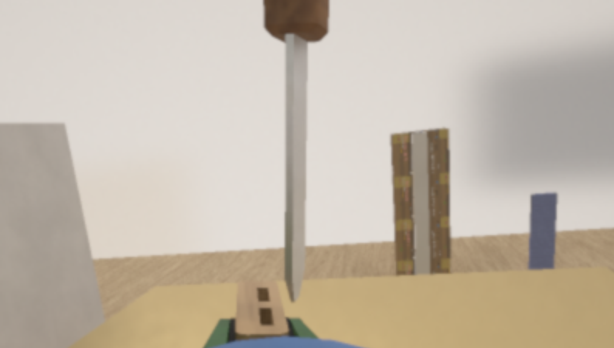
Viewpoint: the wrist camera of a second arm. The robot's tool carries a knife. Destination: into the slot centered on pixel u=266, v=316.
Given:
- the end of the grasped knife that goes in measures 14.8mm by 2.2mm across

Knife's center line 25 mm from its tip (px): (295, 216)
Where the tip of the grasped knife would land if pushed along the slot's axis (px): (294, 316)

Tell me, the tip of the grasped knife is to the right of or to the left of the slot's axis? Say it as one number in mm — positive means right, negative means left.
8.6

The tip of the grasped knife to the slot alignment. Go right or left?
Left
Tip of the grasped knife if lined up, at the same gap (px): (266, 299)

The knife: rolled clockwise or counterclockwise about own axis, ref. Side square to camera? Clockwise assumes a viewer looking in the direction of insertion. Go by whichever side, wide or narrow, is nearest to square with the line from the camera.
Clockwise
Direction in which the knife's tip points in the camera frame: [0.02, 0.96, 0.30]

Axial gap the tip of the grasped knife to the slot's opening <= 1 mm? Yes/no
No
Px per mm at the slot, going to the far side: 1.1
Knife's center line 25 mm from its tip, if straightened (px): (296, 215)
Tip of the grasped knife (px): (295, 299)

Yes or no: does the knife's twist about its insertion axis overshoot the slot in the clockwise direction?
Yes

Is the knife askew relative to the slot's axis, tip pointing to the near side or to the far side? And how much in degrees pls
1° to the far side

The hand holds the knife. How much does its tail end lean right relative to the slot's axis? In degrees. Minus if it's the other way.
-1
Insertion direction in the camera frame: [0.01, 0.96, 0.27]
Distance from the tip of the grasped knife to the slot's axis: 8.6 mm
